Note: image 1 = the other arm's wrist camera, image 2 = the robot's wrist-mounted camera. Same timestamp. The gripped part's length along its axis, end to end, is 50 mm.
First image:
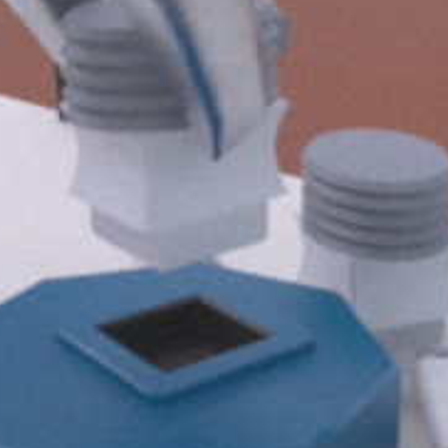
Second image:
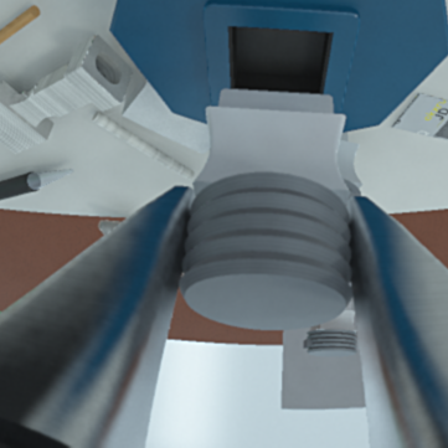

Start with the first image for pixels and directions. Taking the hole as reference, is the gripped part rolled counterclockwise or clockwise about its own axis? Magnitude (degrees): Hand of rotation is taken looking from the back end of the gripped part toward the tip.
0.0 degrees
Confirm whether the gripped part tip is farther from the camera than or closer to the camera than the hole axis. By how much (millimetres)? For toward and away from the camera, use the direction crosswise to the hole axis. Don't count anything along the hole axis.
0.0 mm
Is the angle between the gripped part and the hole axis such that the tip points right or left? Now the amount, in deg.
0.0 degrees
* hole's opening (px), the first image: (182, 330)
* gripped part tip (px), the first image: (179, 238)
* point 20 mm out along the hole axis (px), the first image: (179, 247)
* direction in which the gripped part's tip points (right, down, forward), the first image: [0.03, 0.91, 0.41]
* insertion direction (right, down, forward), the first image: [0.03, 0.91, 0.41]
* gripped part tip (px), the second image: (274, 124)
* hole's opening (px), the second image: (278, 66)
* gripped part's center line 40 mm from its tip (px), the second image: (267, 266)
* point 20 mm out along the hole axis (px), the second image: (275, 118)
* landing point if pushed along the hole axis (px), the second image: (278, 66)
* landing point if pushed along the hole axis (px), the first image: (182, 330)
